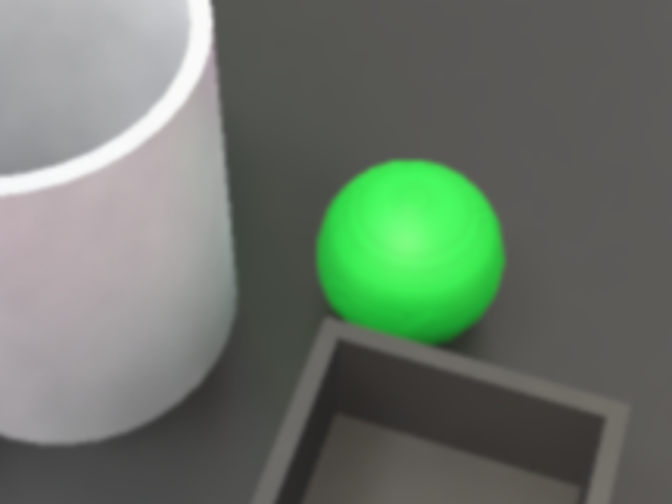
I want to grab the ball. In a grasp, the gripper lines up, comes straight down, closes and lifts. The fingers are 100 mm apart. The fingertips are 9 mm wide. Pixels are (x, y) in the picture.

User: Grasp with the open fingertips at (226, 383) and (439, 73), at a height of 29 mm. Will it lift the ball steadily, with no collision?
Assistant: No.
